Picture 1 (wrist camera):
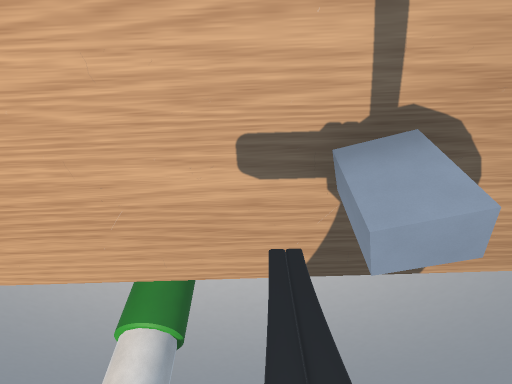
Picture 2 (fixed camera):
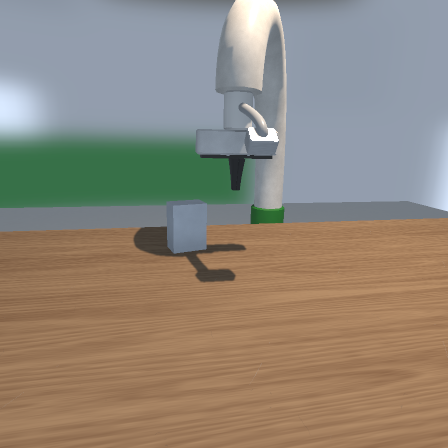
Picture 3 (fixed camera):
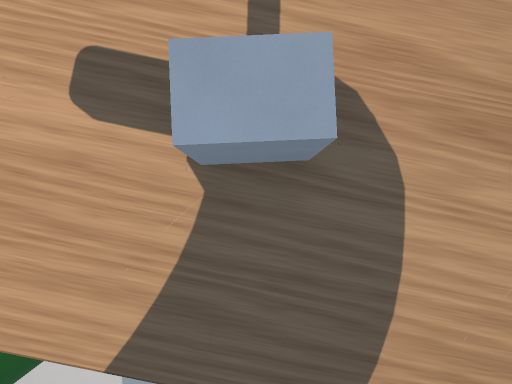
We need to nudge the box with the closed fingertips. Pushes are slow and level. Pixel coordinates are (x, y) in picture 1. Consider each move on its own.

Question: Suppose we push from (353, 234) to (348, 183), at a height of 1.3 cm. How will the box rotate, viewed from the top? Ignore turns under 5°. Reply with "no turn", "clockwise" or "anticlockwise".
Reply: clockwise

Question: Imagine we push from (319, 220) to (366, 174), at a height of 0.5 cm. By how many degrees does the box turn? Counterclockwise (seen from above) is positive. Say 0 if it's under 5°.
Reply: -20
